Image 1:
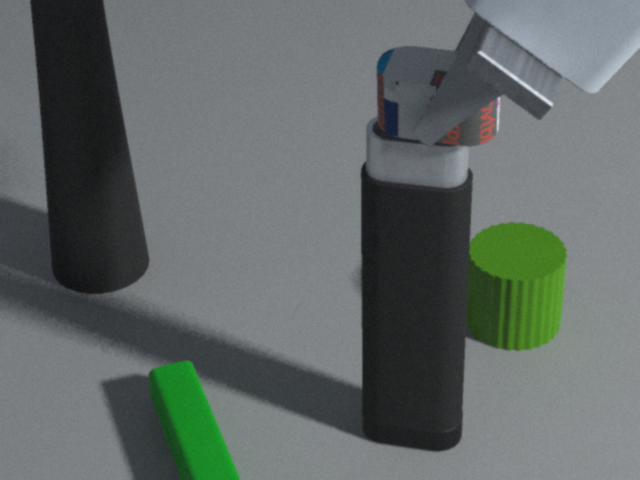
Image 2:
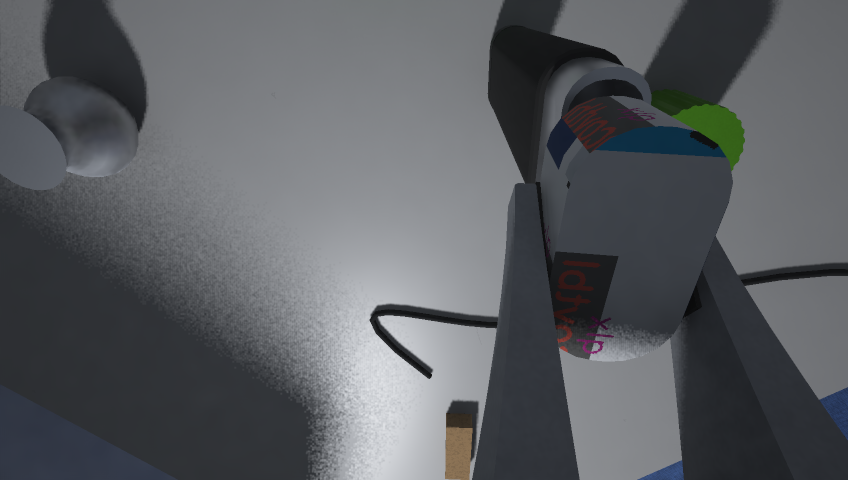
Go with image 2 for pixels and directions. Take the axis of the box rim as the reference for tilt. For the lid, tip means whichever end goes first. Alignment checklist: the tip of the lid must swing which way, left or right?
left
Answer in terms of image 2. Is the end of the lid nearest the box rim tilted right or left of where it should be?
right
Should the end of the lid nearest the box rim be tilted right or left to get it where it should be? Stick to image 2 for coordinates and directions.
left
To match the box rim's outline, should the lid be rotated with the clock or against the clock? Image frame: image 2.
against
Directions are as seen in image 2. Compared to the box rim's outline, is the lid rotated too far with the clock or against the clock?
with
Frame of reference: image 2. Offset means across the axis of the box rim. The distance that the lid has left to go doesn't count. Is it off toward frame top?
No
